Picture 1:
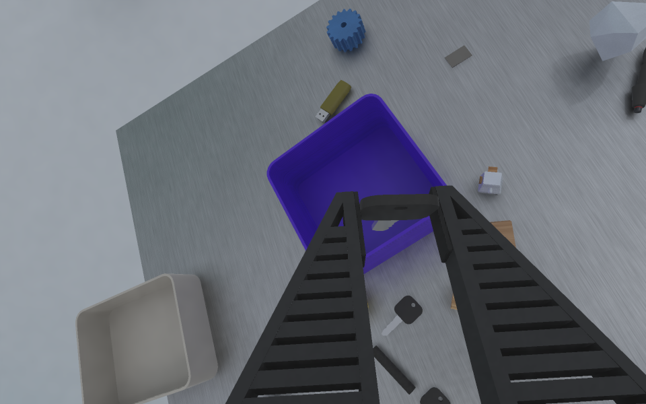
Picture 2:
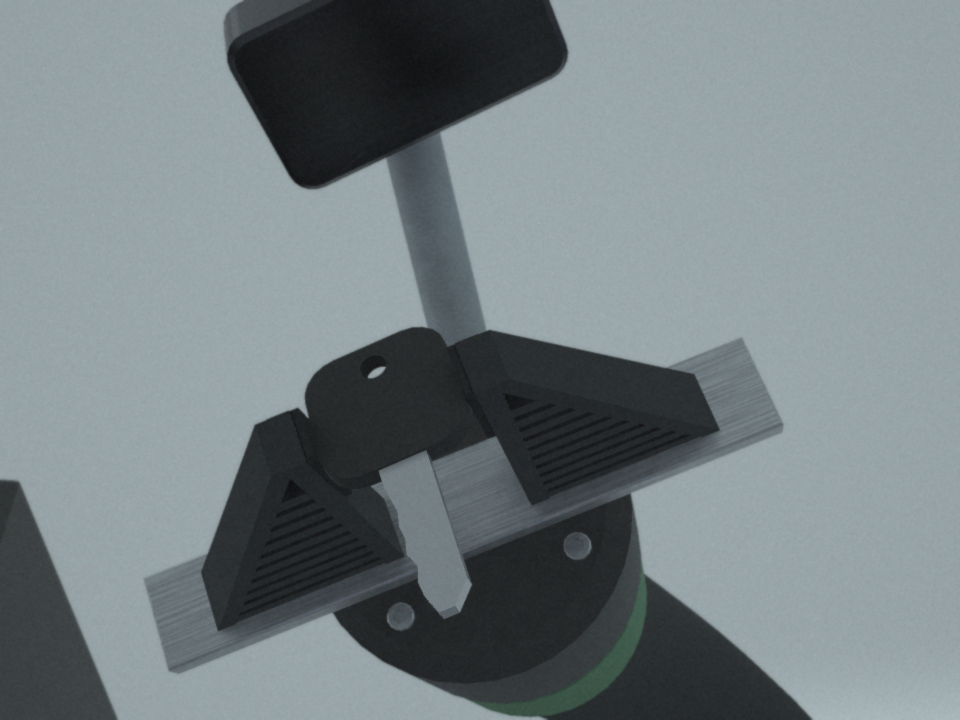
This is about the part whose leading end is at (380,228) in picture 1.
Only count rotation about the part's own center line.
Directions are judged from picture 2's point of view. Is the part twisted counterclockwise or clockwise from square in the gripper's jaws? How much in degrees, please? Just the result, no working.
counterclockwise, 2.4 degrees
